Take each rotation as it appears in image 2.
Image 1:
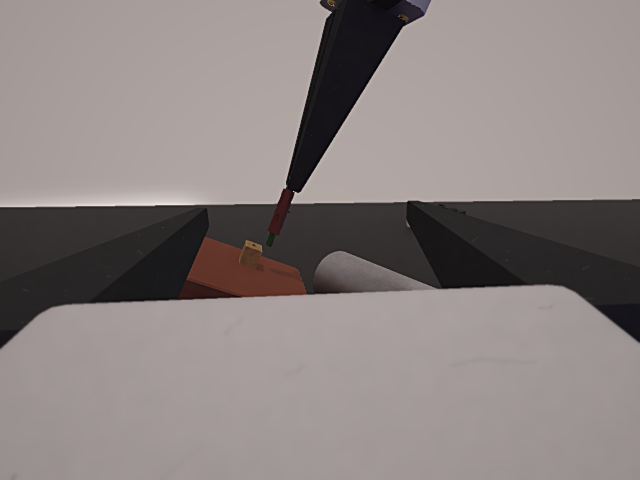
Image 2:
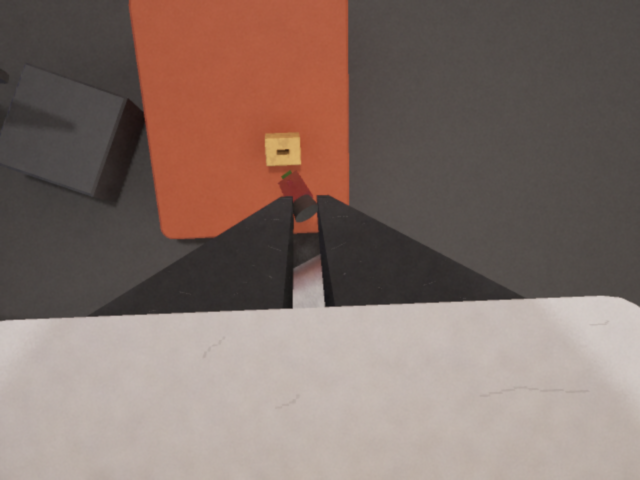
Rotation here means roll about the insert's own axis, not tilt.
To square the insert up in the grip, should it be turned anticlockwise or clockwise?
clockwise
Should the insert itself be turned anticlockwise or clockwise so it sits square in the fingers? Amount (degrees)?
clockwise, 31 deg
